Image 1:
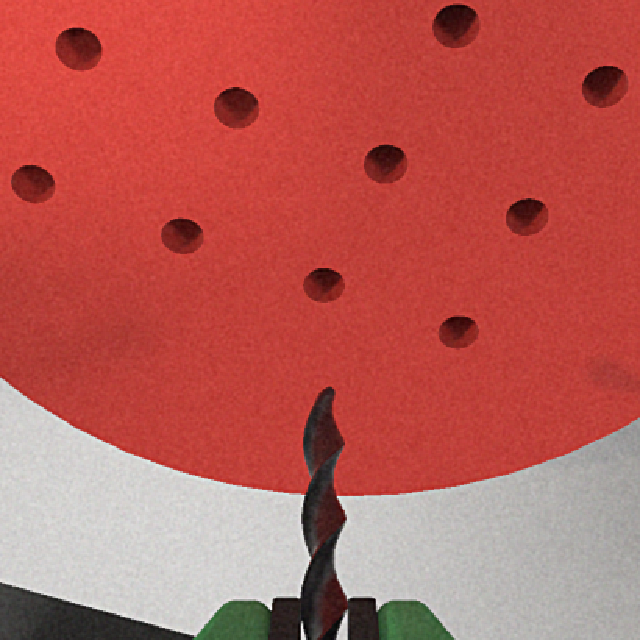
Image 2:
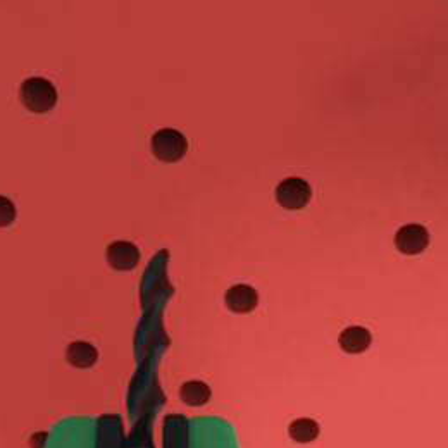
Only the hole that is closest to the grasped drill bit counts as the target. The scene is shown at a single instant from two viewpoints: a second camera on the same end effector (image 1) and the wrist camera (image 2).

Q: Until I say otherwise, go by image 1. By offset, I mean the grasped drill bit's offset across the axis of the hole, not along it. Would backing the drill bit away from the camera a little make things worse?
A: No
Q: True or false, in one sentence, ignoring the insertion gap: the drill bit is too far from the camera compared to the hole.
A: False, it is not too far from the camera.
